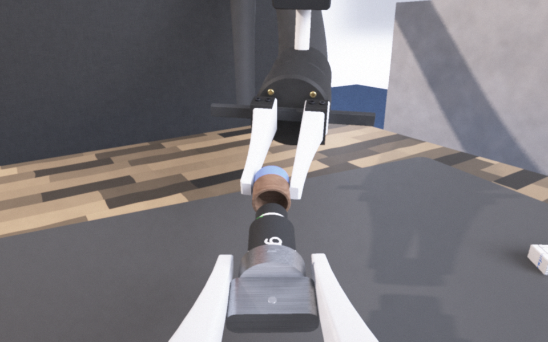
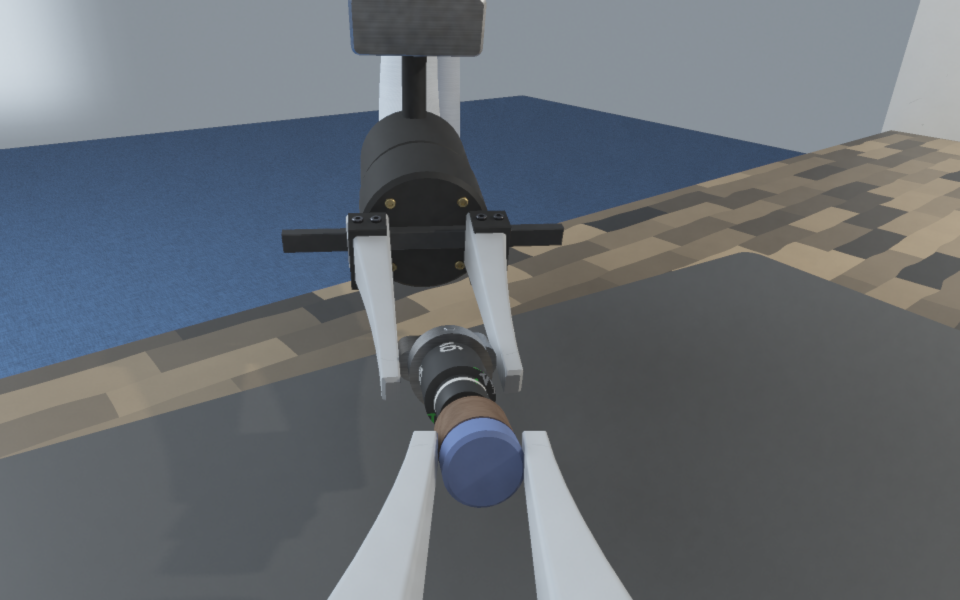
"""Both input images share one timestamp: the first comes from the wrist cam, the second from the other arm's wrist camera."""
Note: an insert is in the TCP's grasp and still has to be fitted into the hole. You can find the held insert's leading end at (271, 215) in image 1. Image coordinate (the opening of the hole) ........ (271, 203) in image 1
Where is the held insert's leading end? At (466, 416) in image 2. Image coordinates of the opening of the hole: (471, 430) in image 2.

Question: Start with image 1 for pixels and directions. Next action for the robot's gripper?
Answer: It's lined up and straight, so slide it straight in.
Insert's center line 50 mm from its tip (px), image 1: (272, 290)
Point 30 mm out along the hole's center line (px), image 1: (271, 241)
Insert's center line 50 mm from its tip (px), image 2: (447, 361)
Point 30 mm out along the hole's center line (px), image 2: (457, 391)
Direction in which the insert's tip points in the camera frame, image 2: [0.16, 0.24, -0.96]
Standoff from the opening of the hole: 9.8 mm
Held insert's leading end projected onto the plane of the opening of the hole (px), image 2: (471, 430)
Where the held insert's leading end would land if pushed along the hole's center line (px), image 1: (271, 203)
